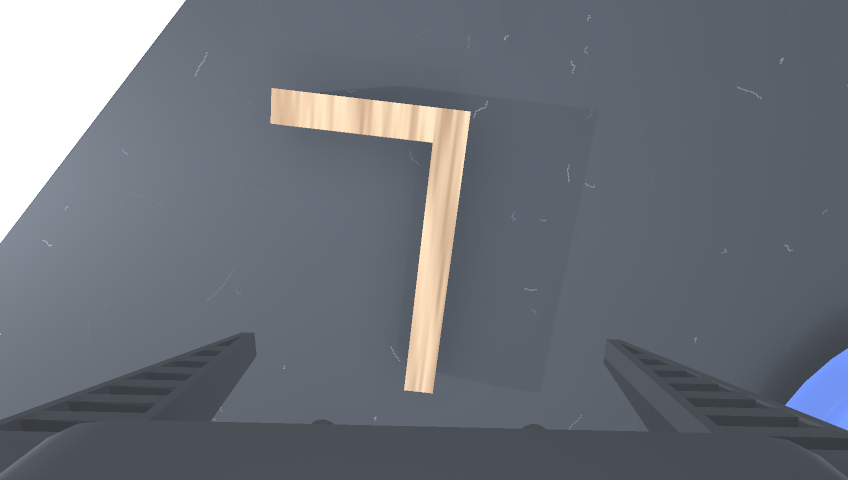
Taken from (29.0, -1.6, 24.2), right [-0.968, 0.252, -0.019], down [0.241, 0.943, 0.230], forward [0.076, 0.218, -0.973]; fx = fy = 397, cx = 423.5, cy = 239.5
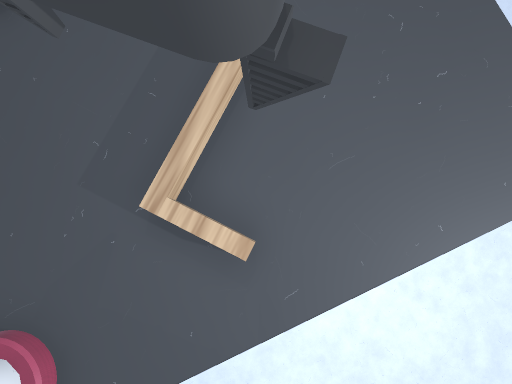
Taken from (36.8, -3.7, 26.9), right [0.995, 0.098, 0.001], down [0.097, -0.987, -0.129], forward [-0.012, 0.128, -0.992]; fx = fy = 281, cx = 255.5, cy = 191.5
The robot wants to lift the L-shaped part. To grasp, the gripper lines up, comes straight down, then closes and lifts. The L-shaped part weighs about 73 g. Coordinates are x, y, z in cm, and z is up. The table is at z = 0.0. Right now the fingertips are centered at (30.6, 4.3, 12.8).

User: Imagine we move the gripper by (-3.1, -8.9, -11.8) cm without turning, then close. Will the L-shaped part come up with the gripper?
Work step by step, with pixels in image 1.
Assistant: Open fingertips: (344, 84) and (545, 86)
Their height above the table: 1.1 cm
Way in: clear.
Between the pads: nothing. They close 0.4 cm to the side of it.
Answer: No
